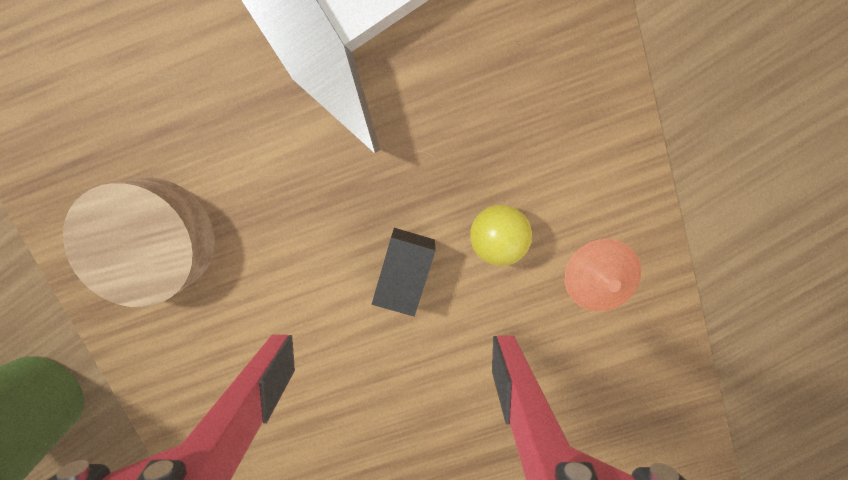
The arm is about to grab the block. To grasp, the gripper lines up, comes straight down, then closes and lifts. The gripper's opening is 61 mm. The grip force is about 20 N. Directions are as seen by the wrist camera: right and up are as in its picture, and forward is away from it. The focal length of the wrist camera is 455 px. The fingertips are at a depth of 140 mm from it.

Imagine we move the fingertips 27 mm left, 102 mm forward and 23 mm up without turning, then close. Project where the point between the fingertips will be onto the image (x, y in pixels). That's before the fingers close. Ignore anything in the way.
[355, 261]

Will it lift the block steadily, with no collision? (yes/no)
no

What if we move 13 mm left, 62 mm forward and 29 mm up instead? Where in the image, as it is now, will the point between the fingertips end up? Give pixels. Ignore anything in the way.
[374, 254]

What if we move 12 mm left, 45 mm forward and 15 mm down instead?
[369, 363]

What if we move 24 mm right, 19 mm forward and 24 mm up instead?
[464, 271]
